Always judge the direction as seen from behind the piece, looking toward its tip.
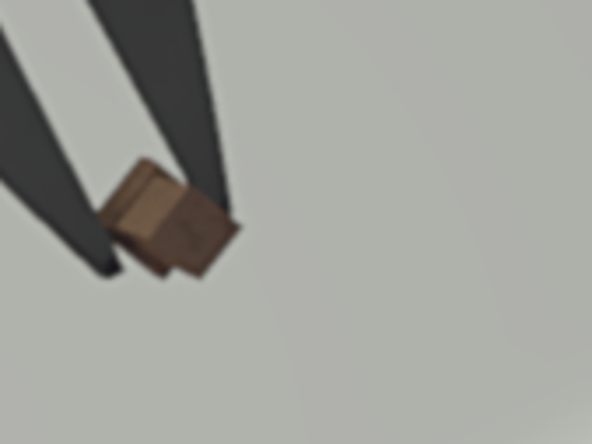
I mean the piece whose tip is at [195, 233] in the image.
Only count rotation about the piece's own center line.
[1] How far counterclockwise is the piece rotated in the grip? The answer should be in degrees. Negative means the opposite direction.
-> -26
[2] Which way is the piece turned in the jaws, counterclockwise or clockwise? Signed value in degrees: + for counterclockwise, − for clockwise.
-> -26
